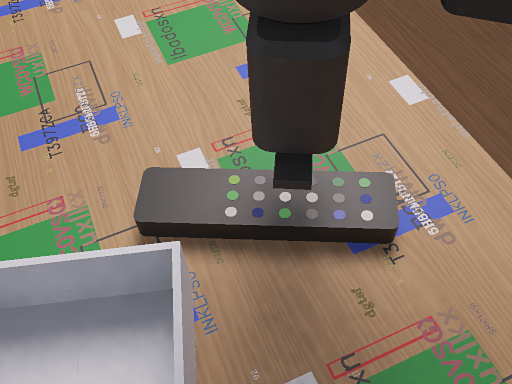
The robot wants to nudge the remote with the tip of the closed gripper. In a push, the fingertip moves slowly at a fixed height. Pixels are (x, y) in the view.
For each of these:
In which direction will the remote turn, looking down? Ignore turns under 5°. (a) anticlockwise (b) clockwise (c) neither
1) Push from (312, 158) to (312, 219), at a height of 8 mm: b
